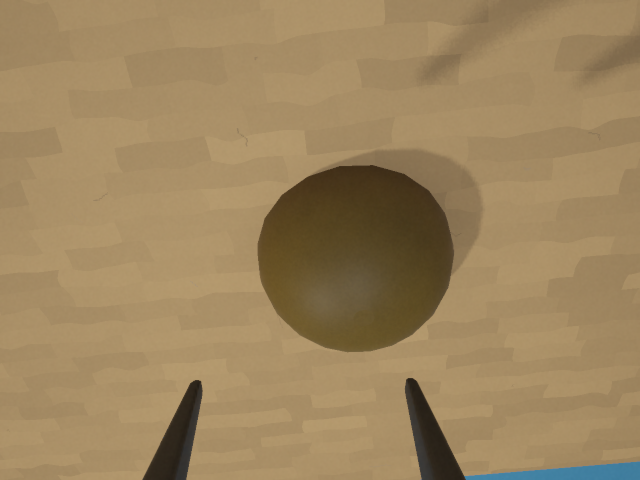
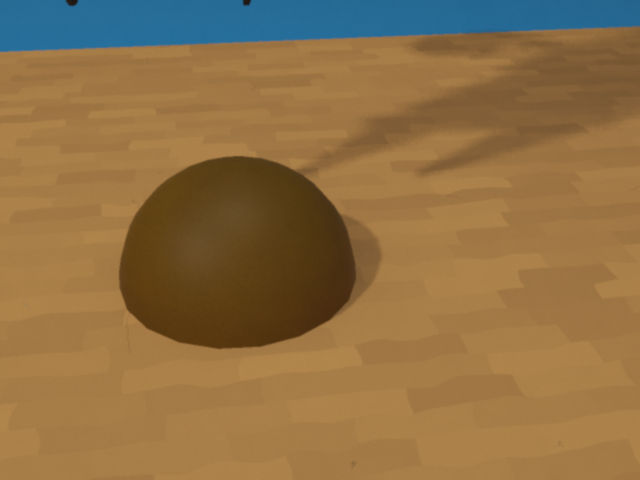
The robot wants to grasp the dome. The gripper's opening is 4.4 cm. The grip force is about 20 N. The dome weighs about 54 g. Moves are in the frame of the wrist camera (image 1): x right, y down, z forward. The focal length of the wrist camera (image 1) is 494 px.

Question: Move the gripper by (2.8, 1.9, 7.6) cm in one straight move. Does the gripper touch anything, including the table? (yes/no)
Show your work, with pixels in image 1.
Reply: Path of the gripper's tip: (304, 385) to (386, 375)
Height above the table: 7.6 cm to 2.2 cm
Nothing is in the way.
Answer: no

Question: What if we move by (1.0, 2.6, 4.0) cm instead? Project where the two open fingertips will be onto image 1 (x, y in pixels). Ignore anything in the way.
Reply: (269, 434) and (417, 432)

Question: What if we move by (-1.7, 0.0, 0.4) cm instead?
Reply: (128, 381) and (325, 379)

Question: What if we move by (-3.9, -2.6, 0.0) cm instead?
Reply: (18, 266) and (224, 266)

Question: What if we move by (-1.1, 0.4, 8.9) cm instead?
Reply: (227, 329) and (337, 328)

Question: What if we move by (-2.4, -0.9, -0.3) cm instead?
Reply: (84, 347) and (295, 346)

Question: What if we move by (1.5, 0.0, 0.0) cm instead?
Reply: (272, 386) and (474, 384)

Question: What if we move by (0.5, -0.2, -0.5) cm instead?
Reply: (220, 386) and (434, 384)
